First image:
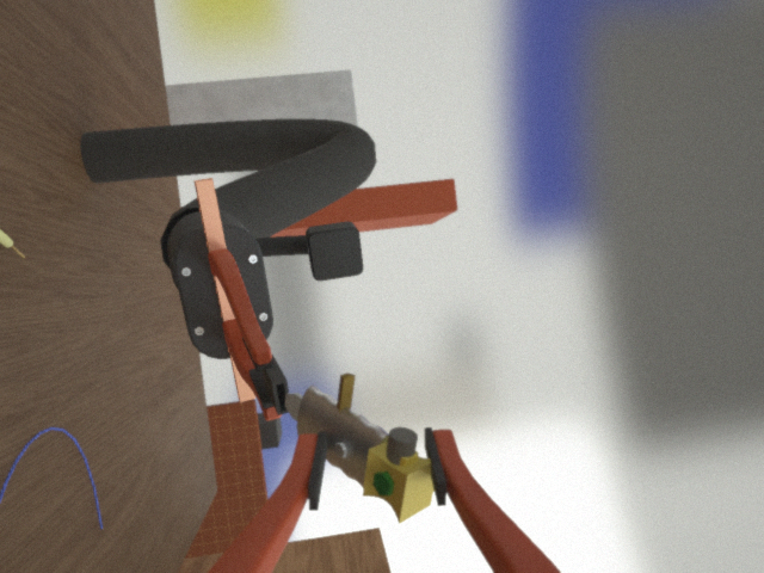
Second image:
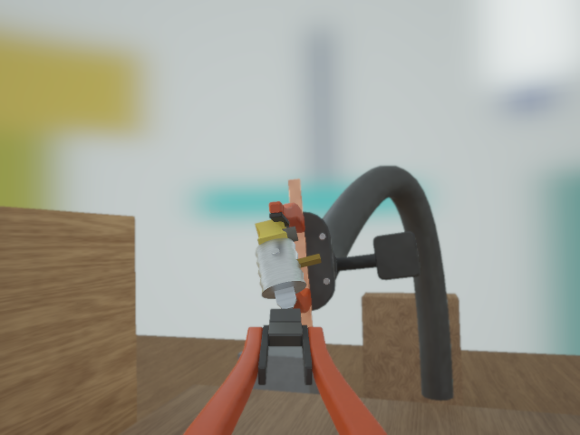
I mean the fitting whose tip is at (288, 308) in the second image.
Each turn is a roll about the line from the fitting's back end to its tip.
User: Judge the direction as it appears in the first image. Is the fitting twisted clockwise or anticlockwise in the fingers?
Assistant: clockwise
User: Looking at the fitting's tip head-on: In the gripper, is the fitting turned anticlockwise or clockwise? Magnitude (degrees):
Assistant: anticlockwise, 13 degrees
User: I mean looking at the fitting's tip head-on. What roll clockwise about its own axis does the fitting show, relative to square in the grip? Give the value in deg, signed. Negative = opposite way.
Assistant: -13
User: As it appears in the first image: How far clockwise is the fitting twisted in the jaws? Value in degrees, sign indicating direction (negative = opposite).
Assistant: +13
